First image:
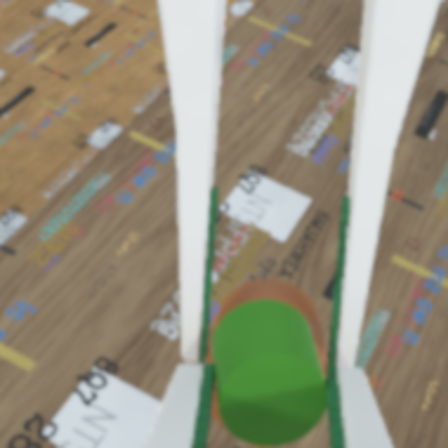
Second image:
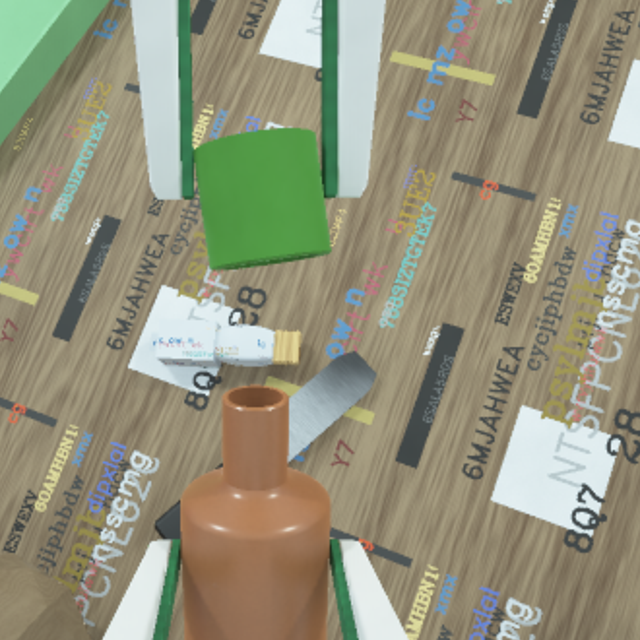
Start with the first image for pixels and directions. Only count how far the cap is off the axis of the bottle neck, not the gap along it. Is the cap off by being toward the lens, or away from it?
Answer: Toward the lens, 24 mm.

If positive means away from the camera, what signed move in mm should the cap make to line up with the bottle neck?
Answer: +24 mm

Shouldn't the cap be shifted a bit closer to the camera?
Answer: No

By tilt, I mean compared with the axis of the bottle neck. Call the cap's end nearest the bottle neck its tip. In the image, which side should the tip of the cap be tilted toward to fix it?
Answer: Right

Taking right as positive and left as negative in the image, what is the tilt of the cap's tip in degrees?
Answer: -7.6°

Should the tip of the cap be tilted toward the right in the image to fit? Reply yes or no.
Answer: yes

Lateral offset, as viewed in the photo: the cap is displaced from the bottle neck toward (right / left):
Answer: Left

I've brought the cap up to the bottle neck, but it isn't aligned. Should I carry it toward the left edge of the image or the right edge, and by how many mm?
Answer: The right edge, 1 mm

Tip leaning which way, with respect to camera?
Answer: Toward the camera.

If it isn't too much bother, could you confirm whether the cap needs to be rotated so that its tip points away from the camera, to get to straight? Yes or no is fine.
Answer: Yes
